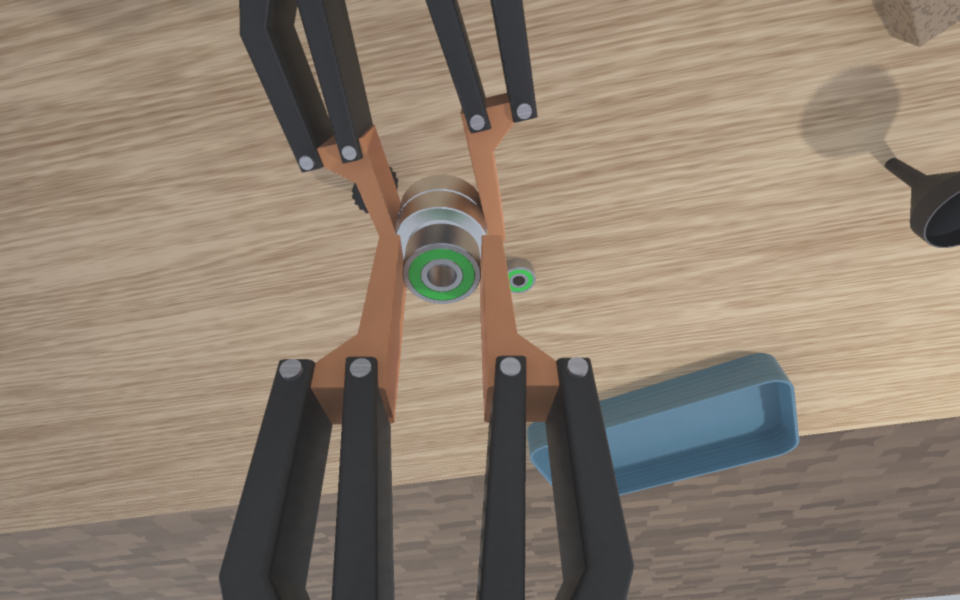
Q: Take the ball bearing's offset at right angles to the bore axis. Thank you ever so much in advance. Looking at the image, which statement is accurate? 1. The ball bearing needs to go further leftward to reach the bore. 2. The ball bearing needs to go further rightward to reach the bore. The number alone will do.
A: 1

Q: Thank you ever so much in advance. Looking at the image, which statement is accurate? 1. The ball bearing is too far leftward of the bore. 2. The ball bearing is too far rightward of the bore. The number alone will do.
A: 2

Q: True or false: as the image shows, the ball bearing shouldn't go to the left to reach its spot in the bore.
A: False

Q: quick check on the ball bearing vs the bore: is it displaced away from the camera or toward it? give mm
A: toward the camera, 11 mm

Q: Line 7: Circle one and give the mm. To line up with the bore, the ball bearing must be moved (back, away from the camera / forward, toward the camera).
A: Back, away from the camera, 11 mm

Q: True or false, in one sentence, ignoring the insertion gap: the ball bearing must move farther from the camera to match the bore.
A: True, it must move farther from the camera.
